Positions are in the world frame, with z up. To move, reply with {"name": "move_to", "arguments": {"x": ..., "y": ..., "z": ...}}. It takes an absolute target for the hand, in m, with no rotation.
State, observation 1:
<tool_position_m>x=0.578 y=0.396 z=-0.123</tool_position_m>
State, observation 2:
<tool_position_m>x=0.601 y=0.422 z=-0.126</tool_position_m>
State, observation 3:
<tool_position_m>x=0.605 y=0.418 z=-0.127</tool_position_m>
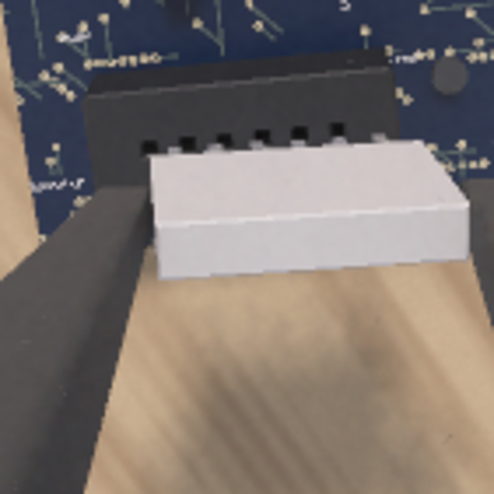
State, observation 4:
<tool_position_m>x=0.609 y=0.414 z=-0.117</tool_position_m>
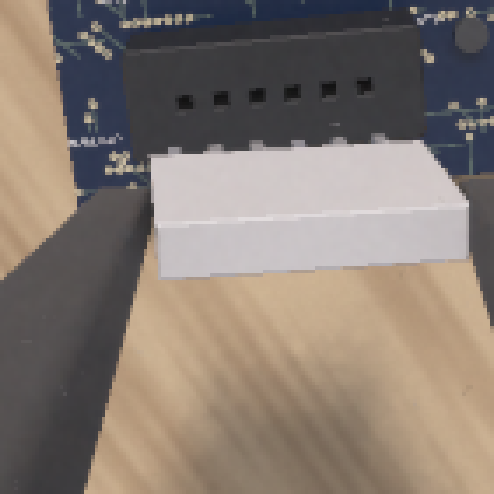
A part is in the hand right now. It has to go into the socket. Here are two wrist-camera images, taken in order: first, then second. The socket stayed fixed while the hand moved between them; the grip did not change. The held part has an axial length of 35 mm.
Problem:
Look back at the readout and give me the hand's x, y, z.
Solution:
x=0.609 y=0.414 z=-0.117

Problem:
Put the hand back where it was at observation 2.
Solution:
{"name": "move_to", "arguments": {"x": 0.601, "y": 0.422, "z": -0.126}}
